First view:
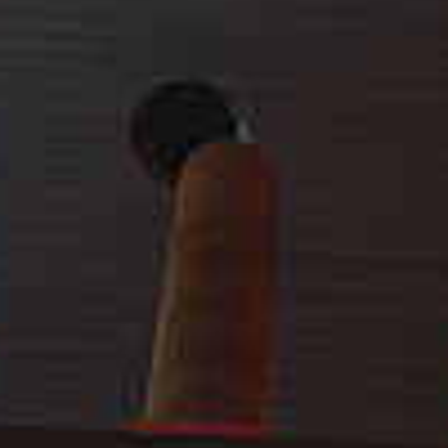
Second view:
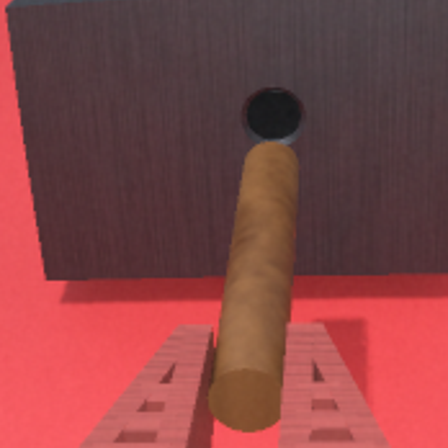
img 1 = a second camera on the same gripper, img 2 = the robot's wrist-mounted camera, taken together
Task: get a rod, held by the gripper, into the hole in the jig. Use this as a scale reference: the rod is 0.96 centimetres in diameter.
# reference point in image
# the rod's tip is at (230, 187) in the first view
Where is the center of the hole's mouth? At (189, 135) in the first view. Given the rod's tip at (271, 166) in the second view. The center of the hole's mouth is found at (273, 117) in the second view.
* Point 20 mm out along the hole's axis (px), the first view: (175, 225)
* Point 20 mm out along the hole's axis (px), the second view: (267, 163)
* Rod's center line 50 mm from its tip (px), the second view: (255, 323)
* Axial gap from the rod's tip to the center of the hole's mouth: 1.14 cm
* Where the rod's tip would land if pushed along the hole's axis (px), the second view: (274, 140)
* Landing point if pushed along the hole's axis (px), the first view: (235, 138)
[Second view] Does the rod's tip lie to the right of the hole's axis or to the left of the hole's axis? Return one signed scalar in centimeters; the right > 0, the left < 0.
0.07
